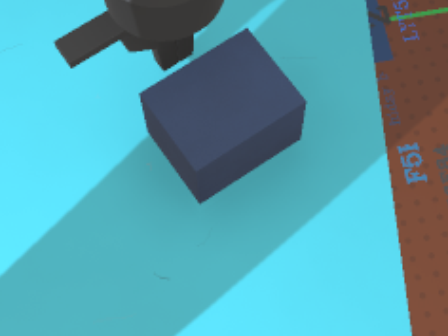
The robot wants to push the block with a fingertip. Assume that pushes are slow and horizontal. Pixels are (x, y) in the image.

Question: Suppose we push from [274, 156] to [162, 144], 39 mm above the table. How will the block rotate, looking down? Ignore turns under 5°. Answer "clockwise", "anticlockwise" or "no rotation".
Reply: clockwise

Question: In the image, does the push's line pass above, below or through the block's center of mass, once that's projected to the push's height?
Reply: Below it

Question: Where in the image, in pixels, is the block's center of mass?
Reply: [223, 117]

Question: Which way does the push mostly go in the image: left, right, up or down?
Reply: left
